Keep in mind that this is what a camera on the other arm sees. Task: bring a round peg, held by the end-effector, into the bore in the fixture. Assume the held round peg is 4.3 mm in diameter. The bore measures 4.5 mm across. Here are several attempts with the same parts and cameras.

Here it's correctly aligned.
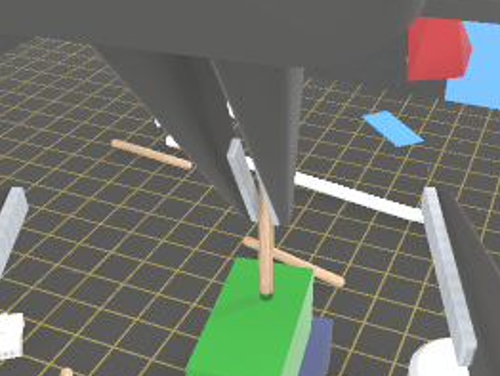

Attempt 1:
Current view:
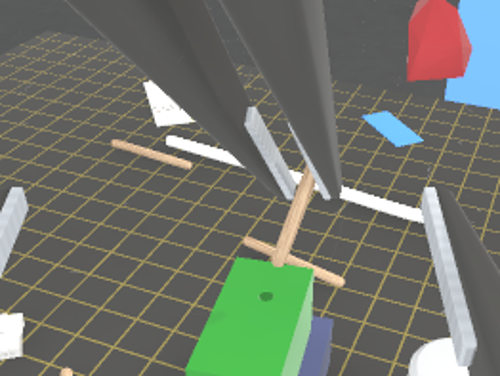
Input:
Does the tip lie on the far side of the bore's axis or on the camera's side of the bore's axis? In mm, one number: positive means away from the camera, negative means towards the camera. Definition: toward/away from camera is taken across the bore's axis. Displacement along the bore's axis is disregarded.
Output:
0.2
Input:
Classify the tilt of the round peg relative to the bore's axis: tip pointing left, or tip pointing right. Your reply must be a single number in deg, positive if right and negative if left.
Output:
-15
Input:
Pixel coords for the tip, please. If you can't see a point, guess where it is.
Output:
[276, 265]
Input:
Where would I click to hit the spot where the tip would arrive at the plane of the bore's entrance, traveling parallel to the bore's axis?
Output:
[276, 295]
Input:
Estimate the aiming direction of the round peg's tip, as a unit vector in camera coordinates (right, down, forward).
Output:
[-0.26, 0.74, 0.62]

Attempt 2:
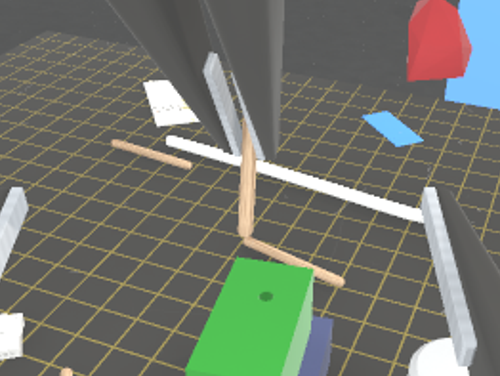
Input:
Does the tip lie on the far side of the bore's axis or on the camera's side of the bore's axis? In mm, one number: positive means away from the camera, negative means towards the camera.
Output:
-1.3
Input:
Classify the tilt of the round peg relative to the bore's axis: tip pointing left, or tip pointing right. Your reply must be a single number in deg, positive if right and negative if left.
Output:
-3
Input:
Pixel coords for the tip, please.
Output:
[245, 235]
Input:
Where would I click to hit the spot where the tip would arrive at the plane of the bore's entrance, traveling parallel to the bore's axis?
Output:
[246, 299]
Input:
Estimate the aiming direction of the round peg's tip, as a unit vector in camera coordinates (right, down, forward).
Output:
[-0.07, 0.80, 0.60]

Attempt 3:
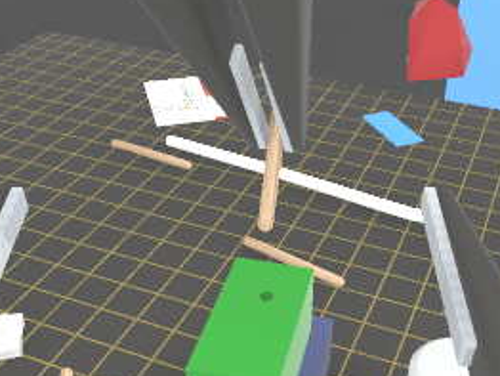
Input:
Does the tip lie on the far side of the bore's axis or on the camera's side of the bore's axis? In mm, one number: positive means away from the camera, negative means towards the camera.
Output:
-1.9
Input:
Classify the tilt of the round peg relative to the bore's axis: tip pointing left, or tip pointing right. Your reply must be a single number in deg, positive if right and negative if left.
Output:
-6
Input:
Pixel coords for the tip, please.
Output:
[264, 230]
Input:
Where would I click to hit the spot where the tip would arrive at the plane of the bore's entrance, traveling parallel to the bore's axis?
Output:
[264, 300]
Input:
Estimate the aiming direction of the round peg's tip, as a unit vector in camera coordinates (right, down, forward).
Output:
[-0.11, 0.81, 0.57]

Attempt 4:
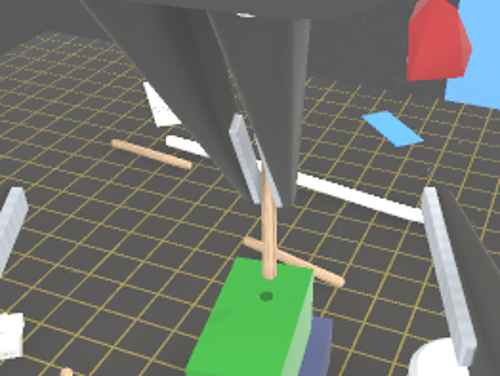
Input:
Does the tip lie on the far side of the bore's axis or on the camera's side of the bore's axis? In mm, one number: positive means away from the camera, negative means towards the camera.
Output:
-1.6
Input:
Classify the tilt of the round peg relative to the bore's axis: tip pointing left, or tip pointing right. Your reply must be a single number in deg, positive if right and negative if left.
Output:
0
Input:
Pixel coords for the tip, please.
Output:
[269, 277]
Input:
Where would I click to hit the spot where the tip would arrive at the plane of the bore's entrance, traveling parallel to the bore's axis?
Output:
[269, 299]
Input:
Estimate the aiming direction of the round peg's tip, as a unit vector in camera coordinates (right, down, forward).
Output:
[0.00, 0.82, 0.57]

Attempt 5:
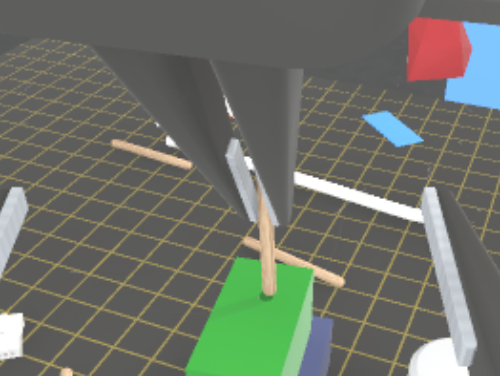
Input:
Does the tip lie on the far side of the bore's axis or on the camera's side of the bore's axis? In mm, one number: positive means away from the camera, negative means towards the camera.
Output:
-0.3
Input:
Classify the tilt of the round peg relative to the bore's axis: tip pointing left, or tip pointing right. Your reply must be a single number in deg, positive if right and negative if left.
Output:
2
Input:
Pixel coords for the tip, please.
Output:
[269, 294]
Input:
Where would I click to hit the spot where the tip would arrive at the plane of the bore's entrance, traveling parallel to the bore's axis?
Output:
[269, 296]
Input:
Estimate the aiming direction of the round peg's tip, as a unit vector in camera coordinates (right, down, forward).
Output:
[0.03, 0.82, 0.56]

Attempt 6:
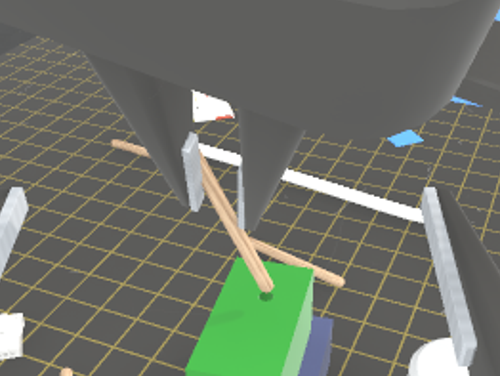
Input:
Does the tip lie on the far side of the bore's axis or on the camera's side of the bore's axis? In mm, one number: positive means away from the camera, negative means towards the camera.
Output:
-4.0
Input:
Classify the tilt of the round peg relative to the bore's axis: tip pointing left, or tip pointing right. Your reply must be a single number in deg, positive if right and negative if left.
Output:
24
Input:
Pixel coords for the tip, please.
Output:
[269, 290]
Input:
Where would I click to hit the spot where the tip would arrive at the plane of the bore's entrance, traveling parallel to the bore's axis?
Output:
[269, 304]
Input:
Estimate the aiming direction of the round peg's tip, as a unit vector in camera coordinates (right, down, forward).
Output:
[0.40, 0.77, 0.50]

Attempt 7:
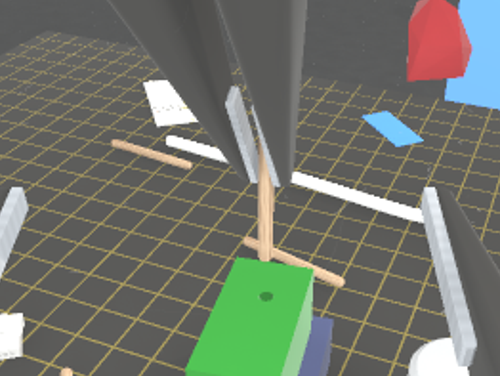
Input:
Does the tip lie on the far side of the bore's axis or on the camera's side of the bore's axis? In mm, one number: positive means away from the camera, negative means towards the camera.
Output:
-1.3
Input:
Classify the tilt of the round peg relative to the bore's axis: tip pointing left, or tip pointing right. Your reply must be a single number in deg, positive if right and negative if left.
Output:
0
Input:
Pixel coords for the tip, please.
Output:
[265, 260]
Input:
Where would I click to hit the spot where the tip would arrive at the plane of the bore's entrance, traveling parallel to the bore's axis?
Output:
[265, 298]
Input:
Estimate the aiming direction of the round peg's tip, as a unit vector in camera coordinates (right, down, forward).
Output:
[-0.01, 0.82, 0.57]
